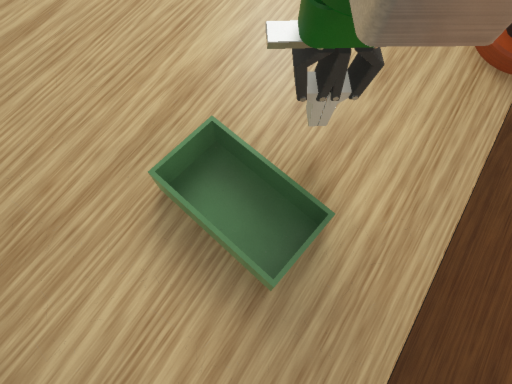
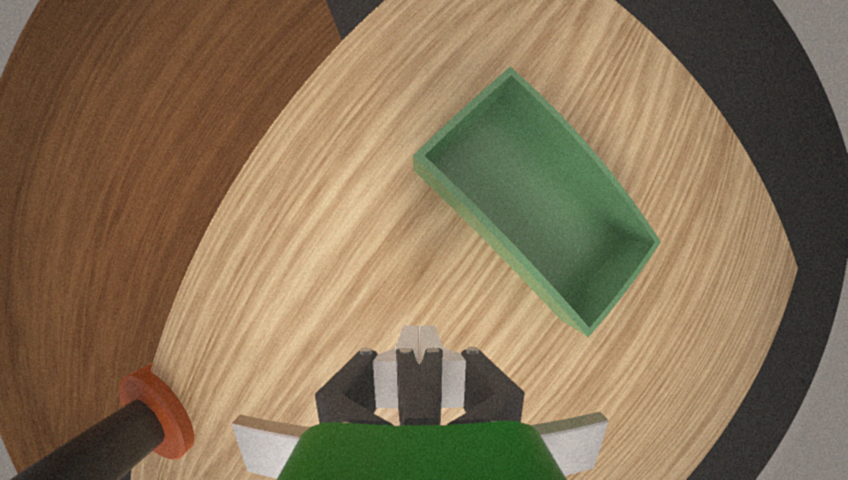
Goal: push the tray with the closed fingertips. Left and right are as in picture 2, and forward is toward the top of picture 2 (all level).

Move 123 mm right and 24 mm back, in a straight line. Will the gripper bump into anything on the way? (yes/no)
no

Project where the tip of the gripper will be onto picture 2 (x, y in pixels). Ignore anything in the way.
(616, 364)
